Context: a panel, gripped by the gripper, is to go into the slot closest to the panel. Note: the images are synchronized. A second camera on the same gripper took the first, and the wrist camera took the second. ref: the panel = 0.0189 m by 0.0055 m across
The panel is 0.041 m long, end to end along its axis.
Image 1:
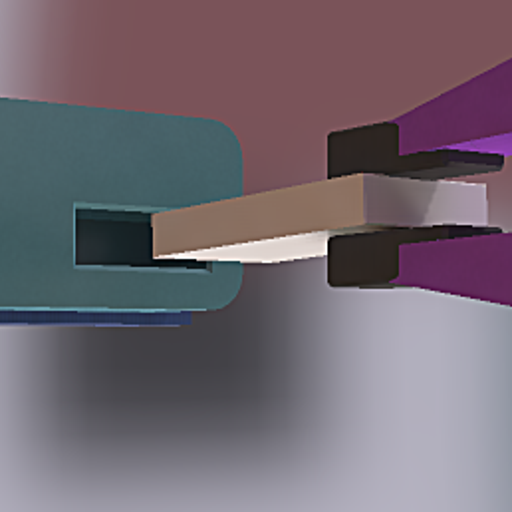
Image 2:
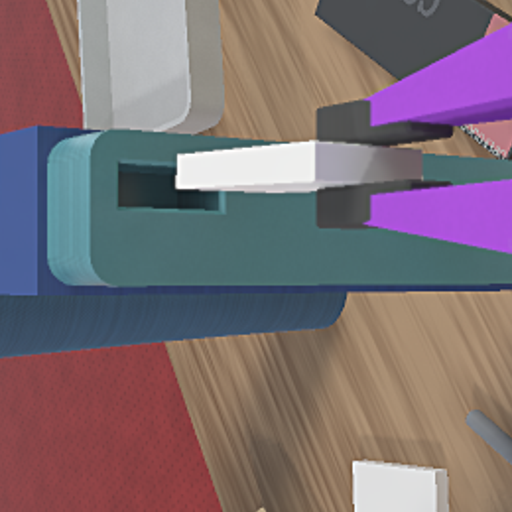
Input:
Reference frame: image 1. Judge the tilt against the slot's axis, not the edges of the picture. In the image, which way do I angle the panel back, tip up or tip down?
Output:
Tip up
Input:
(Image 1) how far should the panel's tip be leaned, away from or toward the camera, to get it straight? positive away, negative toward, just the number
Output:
+3.7°
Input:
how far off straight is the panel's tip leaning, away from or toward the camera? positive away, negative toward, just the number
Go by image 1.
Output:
-3.7°
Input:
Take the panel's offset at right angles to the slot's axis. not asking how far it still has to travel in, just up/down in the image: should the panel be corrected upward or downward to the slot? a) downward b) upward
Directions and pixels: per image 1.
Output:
b
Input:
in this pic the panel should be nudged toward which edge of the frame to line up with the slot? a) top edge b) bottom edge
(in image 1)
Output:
a
